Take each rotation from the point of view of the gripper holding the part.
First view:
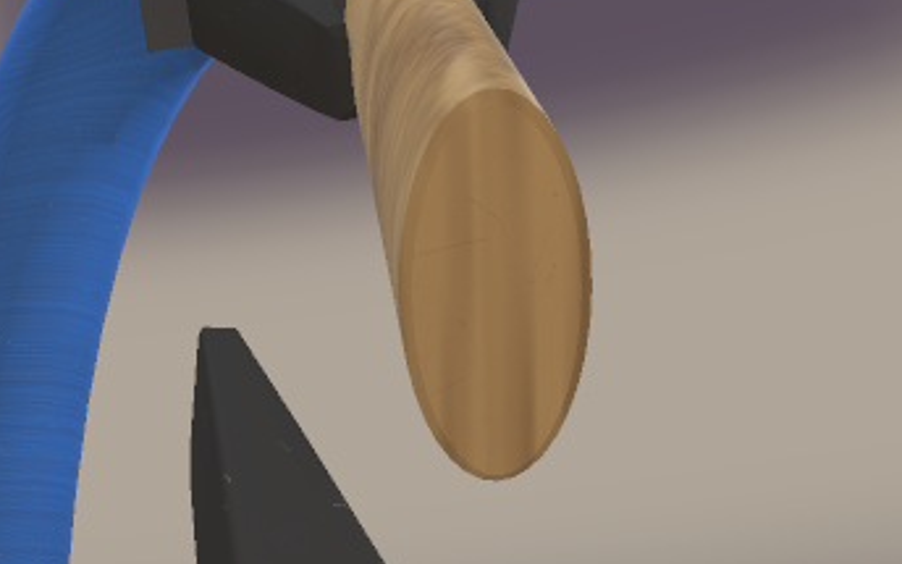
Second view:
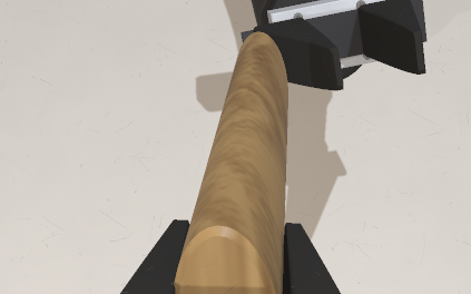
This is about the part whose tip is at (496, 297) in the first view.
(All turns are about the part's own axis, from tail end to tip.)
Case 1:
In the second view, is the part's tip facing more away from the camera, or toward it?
Away
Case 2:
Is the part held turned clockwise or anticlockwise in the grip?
Anticlockwise
